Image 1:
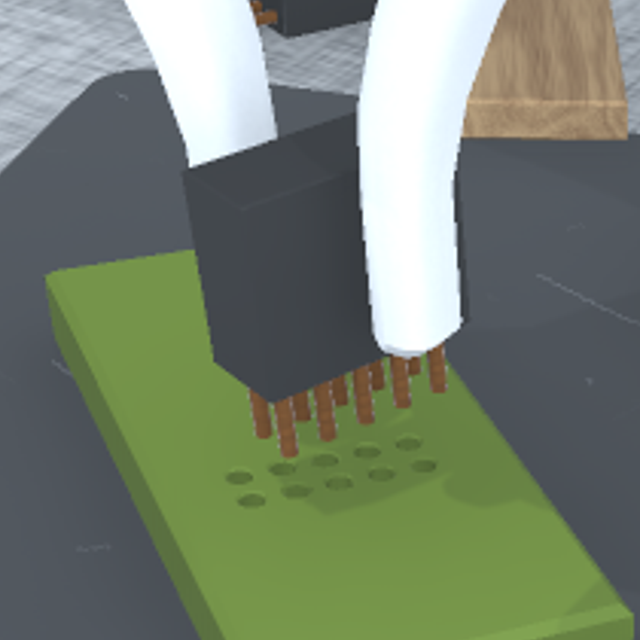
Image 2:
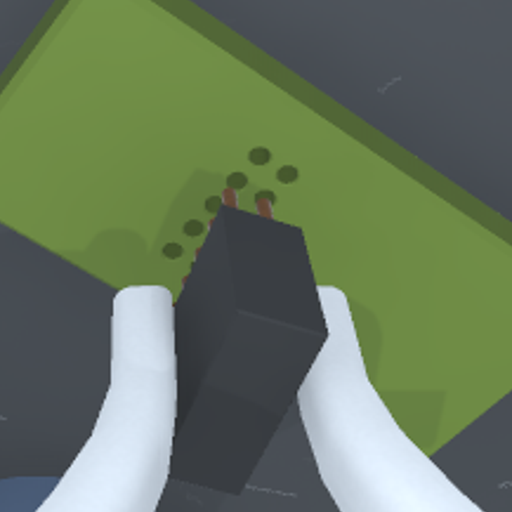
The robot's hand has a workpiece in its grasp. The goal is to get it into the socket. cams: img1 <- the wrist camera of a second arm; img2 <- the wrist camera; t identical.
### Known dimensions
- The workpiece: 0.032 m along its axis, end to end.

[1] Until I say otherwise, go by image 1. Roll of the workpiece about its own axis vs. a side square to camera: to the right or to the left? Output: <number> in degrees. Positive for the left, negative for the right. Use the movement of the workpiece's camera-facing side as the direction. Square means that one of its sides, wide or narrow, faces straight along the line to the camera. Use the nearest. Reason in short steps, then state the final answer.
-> Across its leading end, its midline runs from (269, 446) to (432, 377)
Square to the camera, that would run from (253, 420) to (450, 401)
So it's rolled about 31° to the right
Answer: -31

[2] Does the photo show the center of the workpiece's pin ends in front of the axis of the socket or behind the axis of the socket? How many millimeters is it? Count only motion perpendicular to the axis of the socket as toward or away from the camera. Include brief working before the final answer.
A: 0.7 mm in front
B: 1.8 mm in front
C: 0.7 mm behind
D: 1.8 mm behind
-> Image 1: leading end at (353, 411), socket at (332, 469)
Image 2: leading end at (218, 257), socket at (228, 214)
Let g be the gap along the axis, d the offset away from image 1's camera, and s the offset to the right in image 1
s ≈ 2.8 mm
In image 1 it looks 6.5 mm out along the axis: 0.84 g + 0.54 d = 6.5
In image 2 it looks -2.0 mm across the axis (right is positive): 0.52 d - 0.85 s = -2.0
Solving: g = 7.3 mm, d = 0.7 mm
Answer: C

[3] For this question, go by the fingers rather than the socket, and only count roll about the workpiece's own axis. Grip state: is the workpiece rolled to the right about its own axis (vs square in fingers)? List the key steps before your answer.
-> Across its leading end, its midline runs from (269, 446) to (432, 377)
Square in the fingers, that would run from (293, 458) to (409, 366)
So it's rolled about 20° to the left
Answer: no

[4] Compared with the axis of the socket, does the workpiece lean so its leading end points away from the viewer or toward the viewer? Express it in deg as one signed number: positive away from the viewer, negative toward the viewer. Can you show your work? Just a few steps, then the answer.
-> Leading end at (353, 411)
30 mm back along its center line: (322, 165)
If it were straight, that would be at (336, 163)
The difference has a component of 1.6 px toward the viewer
At about 4.23 px/mm, that's 1.6 / 4.23 = 0.4 mm
Its rear end leans asin(0.4 / 30) = 1° that way, so its leading end points away from the viewer
Answer: 1

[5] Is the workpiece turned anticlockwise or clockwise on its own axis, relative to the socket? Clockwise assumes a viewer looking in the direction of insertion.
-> anticlockwise

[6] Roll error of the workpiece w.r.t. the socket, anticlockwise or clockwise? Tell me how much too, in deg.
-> anticlockwise, 16 deg

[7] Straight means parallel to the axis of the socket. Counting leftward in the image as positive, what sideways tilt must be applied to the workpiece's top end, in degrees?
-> -3°

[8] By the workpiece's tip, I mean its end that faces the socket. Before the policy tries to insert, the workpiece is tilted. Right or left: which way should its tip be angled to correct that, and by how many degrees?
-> Left, 3 degrees
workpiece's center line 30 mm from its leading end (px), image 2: (237, 399)
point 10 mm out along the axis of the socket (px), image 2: (232, 255)
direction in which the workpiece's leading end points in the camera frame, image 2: [-0.01, -0.52, 0.86]
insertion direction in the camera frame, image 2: [0.02, -0.55, 0.83]
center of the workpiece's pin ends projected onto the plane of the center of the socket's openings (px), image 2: (216, 228)
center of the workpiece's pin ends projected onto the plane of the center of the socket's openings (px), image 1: (356, 465)

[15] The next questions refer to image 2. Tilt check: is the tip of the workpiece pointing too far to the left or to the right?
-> left
